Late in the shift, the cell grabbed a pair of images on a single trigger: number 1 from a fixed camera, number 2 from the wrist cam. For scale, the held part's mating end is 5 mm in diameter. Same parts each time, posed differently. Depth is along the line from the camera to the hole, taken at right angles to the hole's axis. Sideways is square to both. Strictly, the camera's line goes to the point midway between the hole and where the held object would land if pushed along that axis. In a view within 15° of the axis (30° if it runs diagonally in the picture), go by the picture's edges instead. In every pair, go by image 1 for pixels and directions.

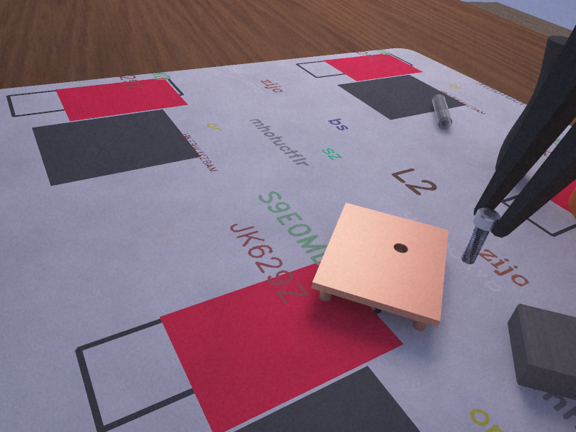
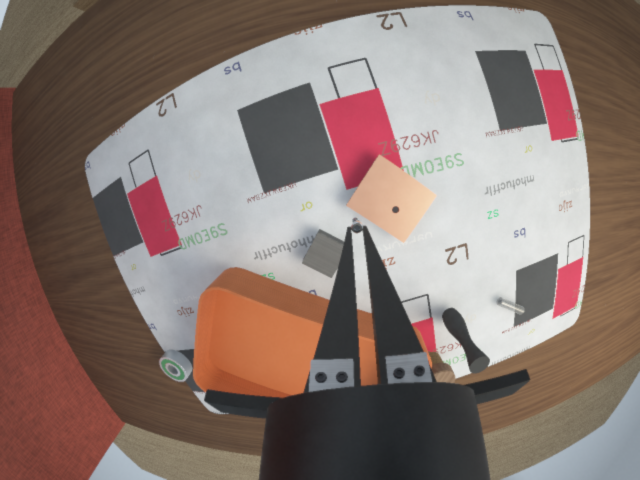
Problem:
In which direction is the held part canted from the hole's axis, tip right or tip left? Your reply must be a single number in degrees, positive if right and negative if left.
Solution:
-1
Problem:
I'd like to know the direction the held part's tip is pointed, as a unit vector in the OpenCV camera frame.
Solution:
[-0.12, 0.79, 0.60]

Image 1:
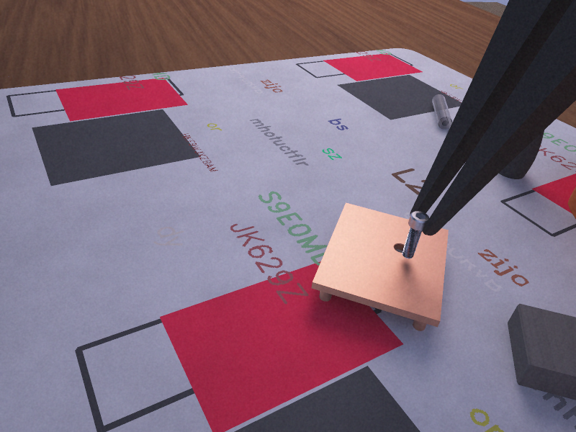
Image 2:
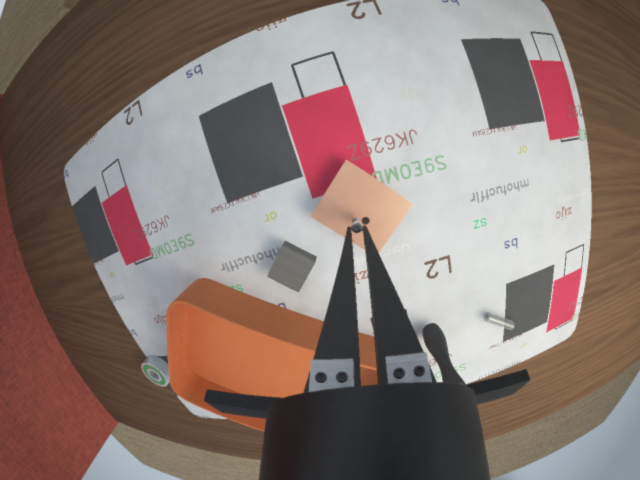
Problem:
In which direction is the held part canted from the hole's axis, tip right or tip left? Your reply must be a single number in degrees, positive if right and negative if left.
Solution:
0
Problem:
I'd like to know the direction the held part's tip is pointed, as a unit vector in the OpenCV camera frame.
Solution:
[-0.09, 0.79, 0.60]
